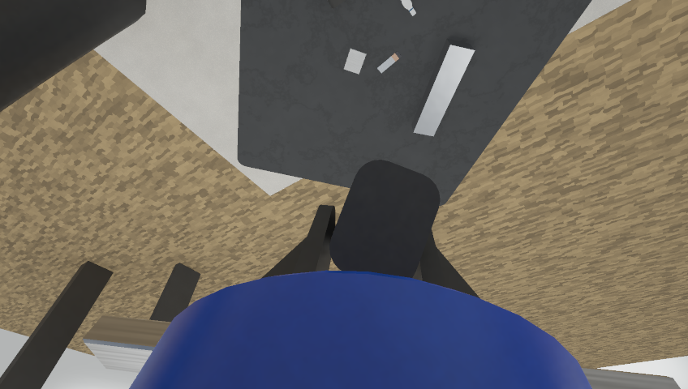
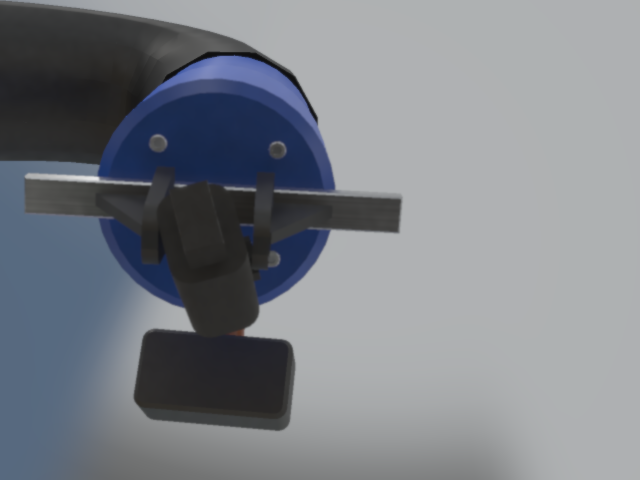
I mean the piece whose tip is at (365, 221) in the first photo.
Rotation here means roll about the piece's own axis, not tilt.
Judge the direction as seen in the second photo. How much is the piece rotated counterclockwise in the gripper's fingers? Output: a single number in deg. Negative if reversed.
17.0
